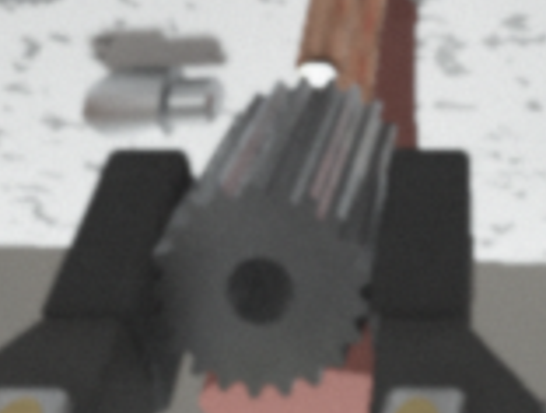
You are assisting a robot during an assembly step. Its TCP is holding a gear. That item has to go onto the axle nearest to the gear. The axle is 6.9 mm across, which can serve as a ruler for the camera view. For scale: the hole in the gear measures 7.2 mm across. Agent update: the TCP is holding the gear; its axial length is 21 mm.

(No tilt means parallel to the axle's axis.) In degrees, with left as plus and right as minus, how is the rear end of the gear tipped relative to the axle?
+9°

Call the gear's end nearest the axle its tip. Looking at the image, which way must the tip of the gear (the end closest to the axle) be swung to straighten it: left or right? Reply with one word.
left

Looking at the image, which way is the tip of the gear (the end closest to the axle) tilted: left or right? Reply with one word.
right

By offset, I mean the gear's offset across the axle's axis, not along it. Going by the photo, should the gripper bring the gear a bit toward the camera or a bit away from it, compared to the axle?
A bit away from the camera, 3.0 mm.

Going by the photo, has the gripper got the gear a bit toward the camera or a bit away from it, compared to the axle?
A bit toward the camera, 3.0 mm.

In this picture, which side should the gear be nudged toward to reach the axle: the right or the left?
It should be nudged toward the left.

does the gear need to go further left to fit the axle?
yes

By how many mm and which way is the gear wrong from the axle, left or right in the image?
1.6 mm right

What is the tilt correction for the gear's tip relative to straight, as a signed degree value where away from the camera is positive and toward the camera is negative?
-32°

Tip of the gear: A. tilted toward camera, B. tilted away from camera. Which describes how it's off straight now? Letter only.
B
